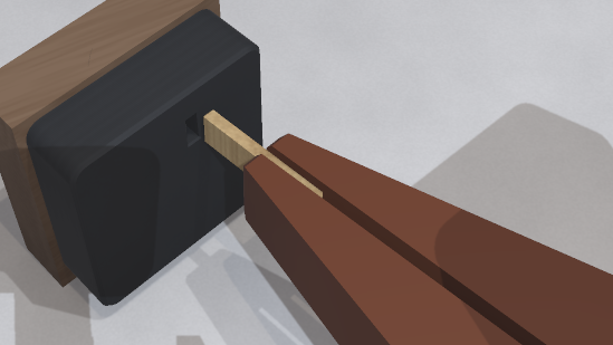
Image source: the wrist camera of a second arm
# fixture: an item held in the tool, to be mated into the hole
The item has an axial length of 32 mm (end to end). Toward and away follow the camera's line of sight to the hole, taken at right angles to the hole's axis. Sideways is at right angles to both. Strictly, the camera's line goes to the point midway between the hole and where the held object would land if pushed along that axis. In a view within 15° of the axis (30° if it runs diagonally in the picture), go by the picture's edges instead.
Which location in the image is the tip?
(207, 124)
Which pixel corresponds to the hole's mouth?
(193, 129)
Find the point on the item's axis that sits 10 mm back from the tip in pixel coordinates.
(240, 149)
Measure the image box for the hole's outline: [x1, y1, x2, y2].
[186, 113, 200, 145]
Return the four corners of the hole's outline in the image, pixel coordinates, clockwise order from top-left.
(186, 121), (197, 113), (200, 137), (189, 145)
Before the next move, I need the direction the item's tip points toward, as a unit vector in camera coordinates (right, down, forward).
[-0.67, -0.52, 0.54]
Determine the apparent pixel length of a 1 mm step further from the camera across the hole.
2.4
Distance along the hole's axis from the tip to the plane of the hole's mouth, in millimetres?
0 mm
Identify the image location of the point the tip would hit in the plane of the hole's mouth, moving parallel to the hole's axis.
(206, 124)
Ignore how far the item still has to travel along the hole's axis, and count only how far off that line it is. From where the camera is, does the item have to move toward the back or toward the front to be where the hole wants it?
front
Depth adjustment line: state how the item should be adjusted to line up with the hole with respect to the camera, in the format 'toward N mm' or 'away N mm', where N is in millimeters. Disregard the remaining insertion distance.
toward 3 mm
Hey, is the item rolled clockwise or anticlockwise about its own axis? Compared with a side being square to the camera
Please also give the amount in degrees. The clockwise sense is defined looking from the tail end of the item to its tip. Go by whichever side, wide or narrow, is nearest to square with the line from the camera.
clockwise, 30 deg
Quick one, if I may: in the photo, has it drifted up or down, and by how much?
Up, 3 mm
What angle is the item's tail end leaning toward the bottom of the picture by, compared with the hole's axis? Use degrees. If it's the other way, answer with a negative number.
-2
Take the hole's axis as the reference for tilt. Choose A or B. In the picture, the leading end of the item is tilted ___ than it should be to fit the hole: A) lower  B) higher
A
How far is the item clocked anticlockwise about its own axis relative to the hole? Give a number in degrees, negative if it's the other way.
-3
